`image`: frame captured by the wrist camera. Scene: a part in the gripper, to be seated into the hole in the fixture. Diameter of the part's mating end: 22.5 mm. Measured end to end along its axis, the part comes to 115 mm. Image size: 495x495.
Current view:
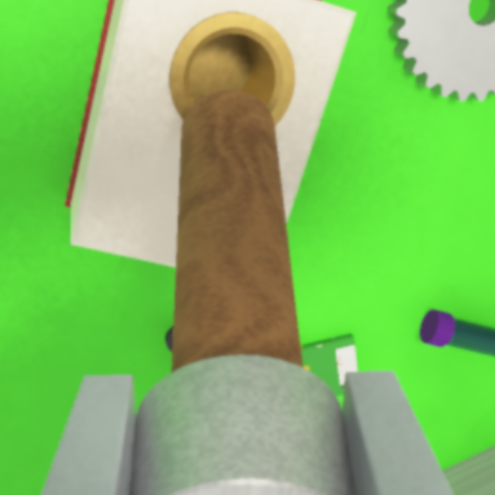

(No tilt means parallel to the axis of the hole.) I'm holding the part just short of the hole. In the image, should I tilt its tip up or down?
Down

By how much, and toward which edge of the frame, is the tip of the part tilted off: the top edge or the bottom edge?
18° toward the top edge

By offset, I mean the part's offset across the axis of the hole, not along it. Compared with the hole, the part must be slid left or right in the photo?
Right

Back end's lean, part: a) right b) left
b

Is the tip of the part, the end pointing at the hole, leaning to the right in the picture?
Yes

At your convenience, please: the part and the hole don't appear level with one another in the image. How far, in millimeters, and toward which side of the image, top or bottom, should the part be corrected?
Toward the top, 9 mm

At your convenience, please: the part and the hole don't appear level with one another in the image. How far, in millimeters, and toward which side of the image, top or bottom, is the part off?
Toward the bottom, 9 mm
